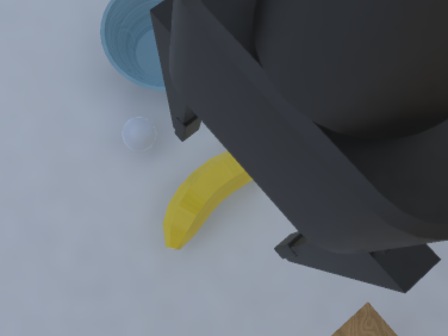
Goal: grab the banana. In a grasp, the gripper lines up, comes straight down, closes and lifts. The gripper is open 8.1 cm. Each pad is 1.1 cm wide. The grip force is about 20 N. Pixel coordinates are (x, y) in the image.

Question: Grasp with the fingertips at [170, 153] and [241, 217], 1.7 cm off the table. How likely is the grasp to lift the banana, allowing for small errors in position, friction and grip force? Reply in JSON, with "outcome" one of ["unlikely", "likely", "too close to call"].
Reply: {"outcome": "too close to call"}
